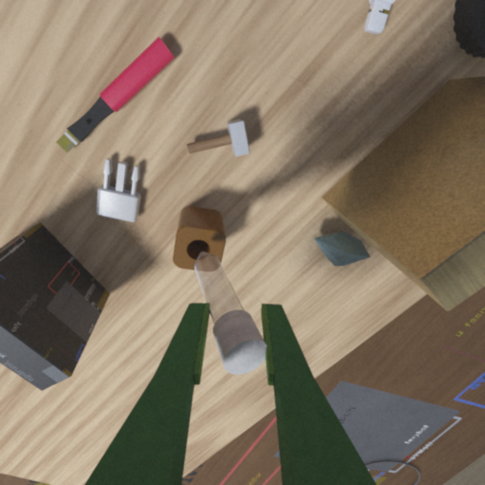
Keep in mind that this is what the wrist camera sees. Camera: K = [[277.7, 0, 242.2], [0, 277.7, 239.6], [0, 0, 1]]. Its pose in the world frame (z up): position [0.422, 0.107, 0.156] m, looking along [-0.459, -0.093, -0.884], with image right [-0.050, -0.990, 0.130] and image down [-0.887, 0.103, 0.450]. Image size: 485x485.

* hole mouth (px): [198, 250]
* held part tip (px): [202, 254]
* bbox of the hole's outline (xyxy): [186, 239, 210, 260]
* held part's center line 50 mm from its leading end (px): [228, 315]
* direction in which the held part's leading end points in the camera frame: [-0.33, -0.44, 0.84]
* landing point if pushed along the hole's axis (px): [202, 245]

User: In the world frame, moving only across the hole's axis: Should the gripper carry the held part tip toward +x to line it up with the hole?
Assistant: no

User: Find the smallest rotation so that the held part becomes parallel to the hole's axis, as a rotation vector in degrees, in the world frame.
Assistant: [-11, 1, 0]

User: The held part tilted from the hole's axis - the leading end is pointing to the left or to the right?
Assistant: left

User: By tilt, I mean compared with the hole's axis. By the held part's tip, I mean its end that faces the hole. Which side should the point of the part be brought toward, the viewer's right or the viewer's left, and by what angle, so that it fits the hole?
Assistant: The viewer's right, 12°

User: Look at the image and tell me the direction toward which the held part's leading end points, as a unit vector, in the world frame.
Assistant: [0.02, 0.20, -0.98]

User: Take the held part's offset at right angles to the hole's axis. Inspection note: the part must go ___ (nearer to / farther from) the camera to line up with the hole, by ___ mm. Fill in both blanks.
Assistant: Farther from, 3.1 mm

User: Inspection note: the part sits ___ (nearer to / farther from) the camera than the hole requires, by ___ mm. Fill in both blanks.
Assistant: Nearer to, 3.1 mm

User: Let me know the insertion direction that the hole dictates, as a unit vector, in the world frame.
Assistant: [0.00, 0.00, -1.00]

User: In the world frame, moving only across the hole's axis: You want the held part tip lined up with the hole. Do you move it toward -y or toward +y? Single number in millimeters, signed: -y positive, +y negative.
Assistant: -2.7
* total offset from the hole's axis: 3.9 mm
